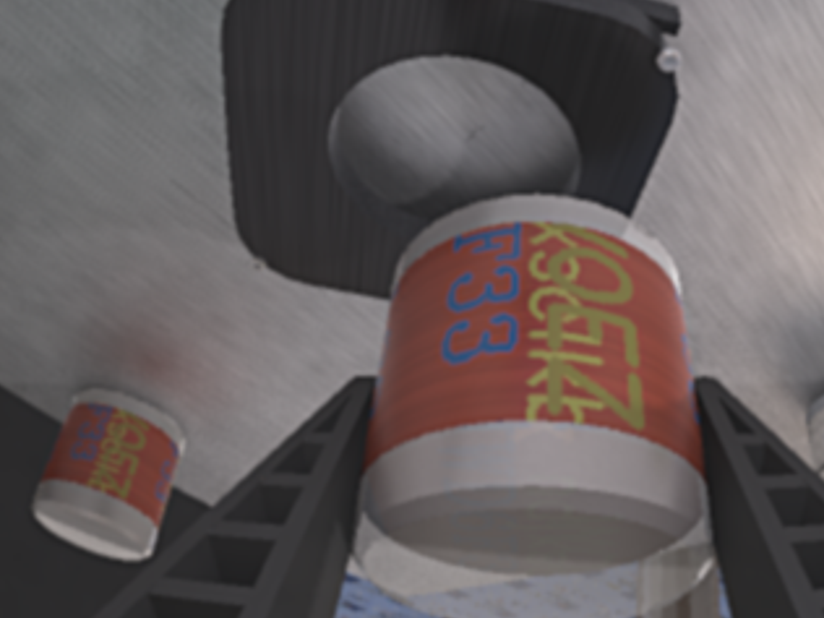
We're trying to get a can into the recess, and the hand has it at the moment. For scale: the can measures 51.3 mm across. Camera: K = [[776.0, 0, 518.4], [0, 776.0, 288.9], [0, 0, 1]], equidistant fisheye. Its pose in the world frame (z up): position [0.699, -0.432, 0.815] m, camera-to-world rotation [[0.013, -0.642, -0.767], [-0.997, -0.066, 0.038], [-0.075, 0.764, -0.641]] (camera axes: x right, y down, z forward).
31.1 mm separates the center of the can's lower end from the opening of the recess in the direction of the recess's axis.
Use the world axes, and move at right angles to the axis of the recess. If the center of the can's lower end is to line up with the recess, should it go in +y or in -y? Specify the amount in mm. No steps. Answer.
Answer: 19.3 mm +y
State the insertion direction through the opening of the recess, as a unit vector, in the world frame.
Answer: [0.00, 0.00, -1.00]
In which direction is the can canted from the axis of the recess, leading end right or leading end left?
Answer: left
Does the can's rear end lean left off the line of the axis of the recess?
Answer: no
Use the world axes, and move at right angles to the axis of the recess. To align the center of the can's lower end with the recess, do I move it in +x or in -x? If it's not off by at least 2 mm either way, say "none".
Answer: +x
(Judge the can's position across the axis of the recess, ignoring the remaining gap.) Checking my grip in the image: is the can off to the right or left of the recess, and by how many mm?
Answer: Right, 19.6 mm
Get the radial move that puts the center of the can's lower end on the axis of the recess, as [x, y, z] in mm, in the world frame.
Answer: [3.2, 19.3, 0.0]
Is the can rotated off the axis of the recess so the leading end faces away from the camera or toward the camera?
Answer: away
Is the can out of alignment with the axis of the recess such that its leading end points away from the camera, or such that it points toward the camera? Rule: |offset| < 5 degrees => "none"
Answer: none
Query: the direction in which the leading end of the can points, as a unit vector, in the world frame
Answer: [-0.04, 0.05, -1.00]
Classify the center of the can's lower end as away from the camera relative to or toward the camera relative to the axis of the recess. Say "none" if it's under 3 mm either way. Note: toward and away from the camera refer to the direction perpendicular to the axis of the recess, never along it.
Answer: none
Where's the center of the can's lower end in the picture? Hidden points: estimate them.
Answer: (536,295)
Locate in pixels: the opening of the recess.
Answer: (452,163)
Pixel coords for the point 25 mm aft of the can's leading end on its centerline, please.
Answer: (534,412)
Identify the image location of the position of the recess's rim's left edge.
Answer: (328,147)
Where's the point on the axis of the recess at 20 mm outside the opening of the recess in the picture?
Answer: (437,232)
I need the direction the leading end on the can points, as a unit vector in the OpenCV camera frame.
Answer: [0.03, -0.74, 0.67]
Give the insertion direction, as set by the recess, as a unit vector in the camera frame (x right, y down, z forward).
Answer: [0.08, -0.76, 0.64]
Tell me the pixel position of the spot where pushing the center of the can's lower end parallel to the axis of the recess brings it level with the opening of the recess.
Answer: (545,180)
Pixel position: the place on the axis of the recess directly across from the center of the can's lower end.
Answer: (429,277)
